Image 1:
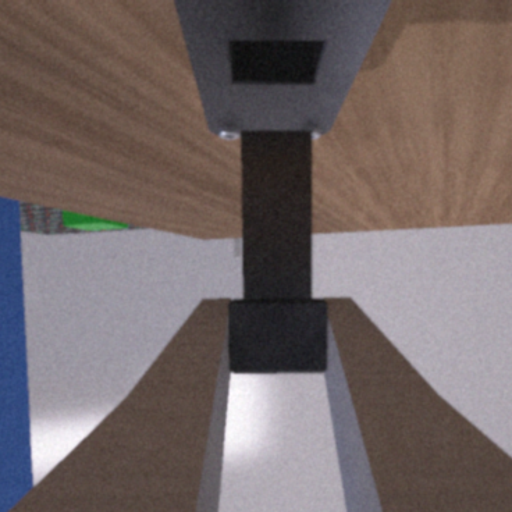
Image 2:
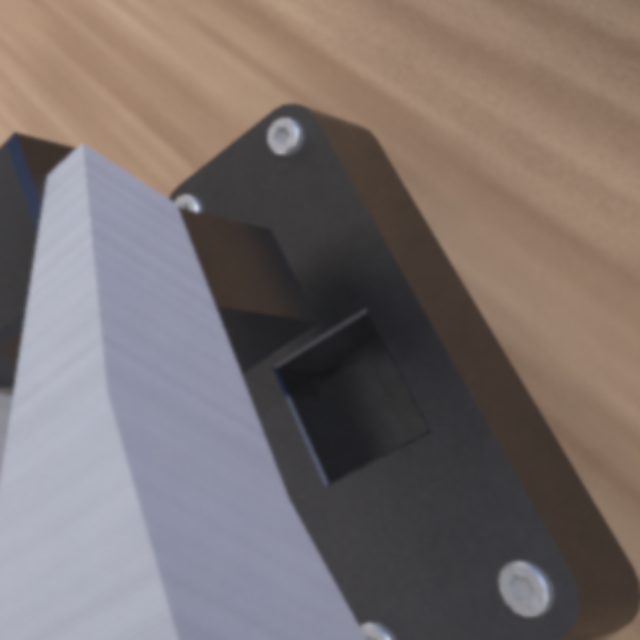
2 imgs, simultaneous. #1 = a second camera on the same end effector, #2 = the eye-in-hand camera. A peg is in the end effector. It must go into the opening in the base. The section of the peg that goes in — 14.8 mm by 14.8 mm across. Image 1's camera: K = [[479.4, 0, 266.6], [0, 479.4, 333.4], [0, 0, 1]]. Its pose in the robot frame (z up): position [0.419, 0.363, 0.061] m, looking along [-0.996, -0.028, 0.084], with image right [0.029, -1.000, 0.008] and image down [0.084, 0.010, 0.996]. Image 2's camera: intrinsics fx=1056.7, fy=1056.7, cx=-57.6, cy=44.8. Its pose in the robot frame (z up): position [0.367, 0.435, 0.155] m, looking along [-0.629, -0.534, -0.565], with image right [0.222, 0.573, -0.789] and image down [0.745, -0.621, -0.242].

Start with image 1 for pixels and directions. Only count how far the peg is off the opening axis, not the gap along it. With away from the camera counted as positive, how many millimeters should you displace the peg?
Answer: -13.9 mm
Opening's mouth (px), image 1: (274, 64)
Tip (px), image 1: (275, 141)
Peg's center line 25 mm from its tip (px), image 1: (276, 254)
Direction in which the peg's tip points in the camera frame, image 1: [-0.01, -1.00, -0.08]
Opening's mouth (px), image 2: (346, 397)
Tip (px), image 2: (255, 302)
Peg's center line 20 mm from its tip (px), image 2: (160, 285)
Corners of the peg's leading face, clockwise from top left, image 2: (198, 283), (270, 228), (319, 322), (240, 375)
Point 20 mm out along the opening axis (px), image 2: (255, 388)
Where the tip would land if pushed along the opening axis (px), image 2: (298, 309)
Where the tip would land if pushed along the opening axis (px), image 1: (275, 94)
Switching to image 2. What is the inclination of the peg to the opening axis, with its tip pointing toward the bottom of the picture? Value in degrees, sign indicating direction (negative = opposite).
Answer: 0.0
